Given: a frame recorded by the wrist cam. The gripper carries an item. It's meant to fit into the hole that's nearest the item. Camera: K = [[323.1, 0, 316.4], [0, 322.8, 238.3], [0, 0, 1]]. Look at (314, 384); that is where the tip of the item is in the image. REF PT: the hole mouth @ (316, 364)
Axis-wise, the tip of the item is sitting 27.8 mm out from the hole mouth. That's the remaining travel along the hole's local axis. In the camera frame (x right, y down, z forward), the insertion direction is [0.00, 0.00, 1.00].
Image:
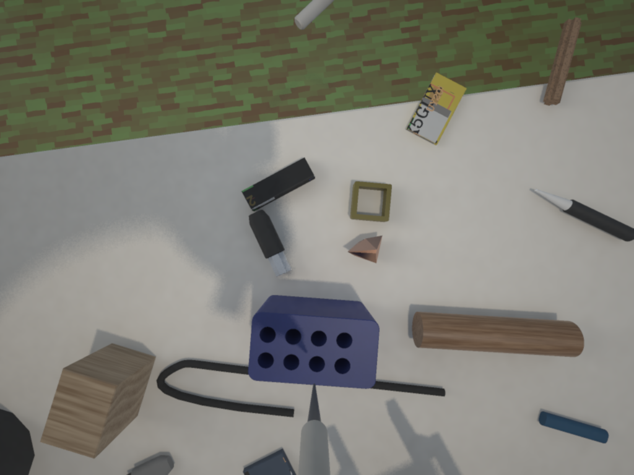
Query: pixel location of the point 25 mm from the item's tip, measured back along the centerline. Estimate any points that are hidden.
(314, 411)

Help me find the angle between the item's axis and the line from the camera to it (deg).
24.2

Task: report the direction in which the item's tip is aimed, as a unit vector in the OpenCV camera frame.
[-0.01, 0.00, 1.00]

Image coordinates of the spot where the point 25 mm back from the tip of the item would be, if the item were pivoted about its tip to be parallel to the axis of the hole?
(313, 412)

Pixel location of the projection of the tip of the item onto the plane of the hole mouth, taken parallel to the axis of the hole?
(314, 363)

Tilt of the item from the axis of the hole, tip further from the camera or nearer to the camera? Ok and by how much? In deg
0.1 degrees further

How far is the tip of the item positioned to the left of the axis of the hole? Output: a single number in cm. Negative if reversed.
0.14
